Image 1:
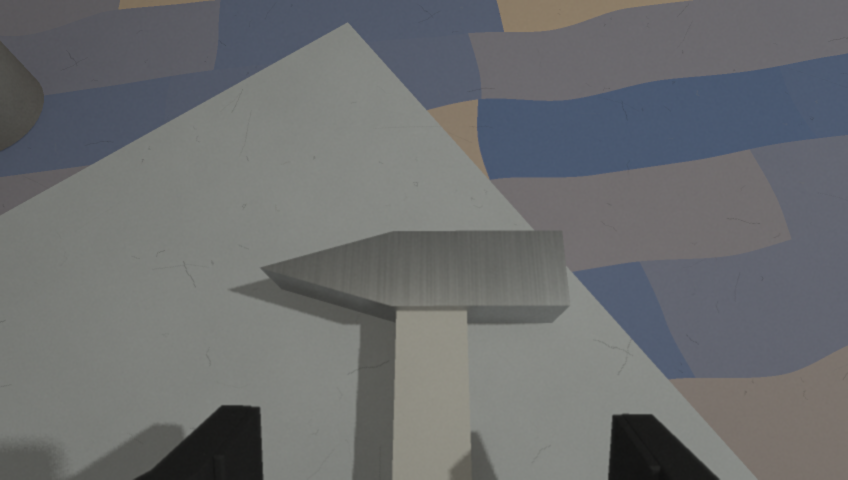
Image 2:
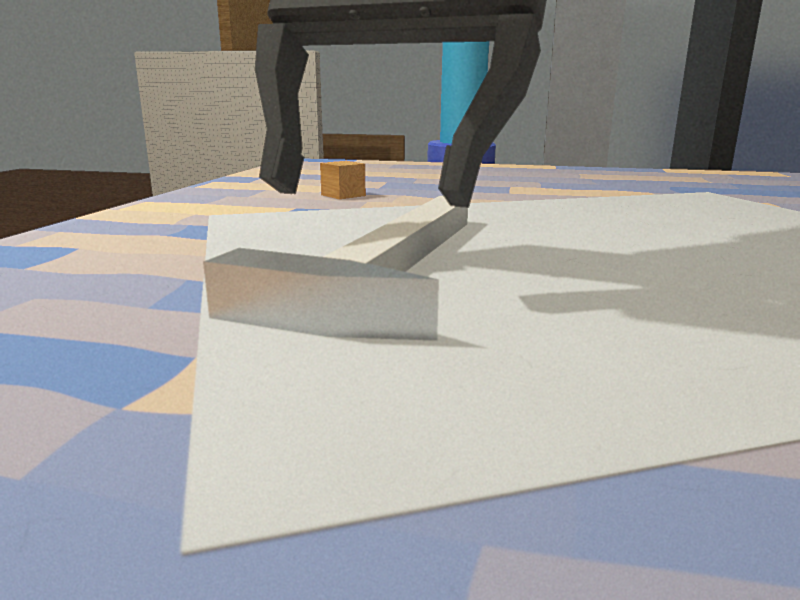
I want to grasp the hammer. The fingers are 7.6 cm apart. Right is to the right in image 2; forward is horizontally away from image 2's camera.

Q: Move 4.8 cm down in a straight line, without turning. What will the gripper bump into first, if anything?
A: The table
